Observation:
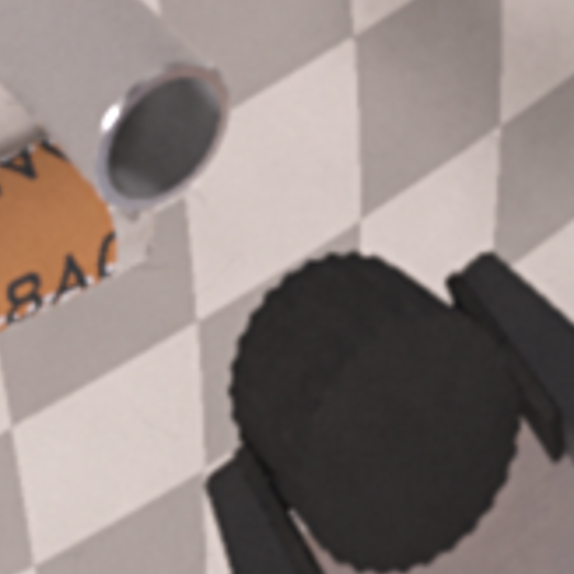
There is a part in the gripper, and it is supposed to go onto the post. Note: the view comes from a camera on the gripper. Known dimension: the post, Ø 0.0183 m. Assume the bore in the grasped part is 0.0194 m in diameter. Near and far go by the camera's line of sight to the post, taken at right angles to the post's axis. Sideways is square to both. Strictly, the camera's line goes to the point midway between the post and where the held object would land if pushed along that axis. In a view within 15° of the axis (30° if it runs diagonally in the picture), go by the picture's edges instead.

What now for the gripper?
Swing the part's rear end 4.7° down in the image and 29.6° farther from the camera, pivoting on its leading end. Move the part 2.2 mm up in the image and 15.6 mm closer to the camera. Then guide it straight on.
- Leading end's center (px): (332, 370)
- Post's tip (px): (164, 139)
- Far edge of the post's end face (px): (199, 179)
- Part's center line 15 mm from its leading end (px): (393, 430)
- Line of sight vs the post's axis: 51.6°
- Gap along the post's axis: 24.5 mm
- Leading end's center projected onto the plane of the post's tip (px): (208, 219)
